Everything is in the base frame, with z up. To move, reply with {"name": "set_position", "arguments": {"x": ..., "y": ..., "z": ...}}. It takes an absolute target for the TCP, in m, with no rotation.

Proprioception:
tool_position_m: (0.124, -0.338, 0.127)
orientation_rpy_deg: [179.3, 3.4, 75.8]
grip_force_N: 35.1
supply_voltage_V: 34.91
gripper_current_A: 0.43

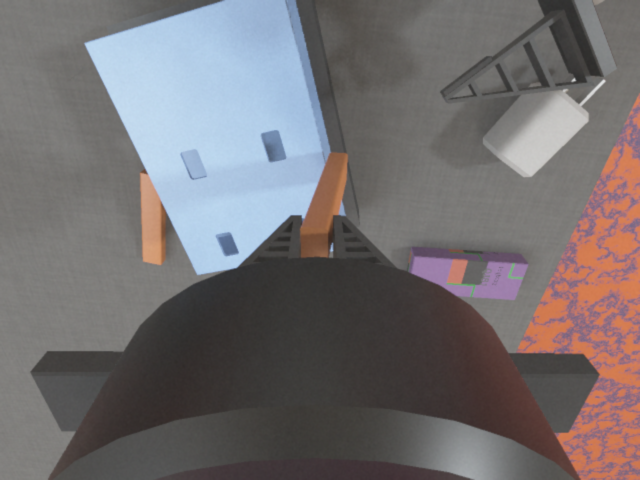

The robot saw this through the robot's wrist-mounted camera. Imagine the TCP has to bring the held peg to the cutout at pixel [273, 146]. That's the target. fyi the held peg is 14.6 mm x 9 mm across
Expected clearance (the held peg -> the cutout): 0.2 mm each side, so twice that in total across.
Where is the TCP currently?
(0.124, -0.338, 0.127)

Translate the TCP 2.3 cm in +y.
{"name": "set_position", "arguments": {"x": 0.124, "y": -0.315, "z": 0.127}}
